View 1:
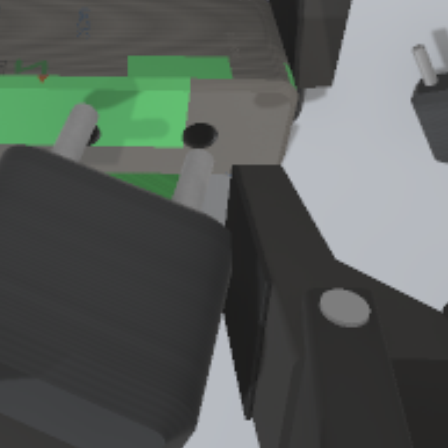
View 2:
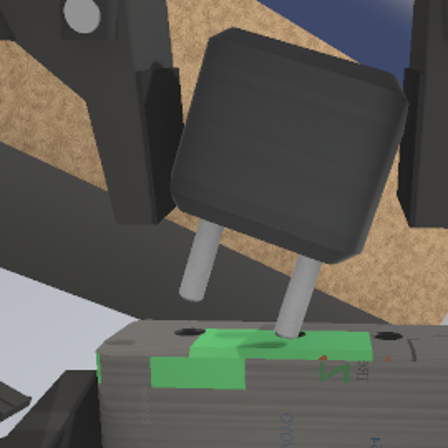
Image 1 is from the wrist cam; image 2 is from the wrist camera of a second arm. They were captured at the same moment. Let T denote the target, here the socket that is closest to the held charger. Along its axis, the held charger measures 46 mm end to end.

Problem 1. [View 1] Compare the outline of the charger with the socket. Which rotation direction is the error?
Clockwise
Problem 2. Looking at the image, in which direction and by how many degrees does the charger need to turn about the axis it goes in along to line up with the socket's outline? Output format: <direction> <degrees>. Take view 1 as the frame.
counterclockwise 12
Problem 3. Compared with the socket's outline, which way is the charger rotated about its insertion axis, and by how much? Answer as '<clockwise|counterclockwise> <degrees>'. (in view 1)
clockwise 12
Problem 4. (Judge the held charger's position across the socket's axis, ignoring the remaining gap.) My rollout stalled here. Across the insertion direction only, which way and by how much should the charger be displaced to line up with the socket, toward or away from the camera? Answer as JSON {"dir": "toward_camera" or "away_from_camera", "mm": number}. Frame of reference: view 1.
{"dir": "away_from_camera", "mm": 4.1}
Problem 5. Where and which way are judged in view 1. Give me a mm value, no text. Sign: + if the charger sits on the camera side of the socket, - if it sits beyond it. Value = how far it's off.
4.1
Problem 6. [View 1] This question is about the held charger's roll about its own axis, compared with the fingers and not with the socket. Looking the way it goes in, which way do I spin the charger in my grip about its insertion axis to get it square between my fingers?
Counterclockwise
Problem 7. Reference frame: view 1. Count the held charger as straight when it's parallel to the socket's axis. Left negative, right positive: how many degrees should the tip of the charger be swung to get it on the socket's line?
-18°
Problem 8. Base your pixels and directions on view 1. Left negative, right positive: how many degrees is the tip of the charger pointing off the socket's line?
18°
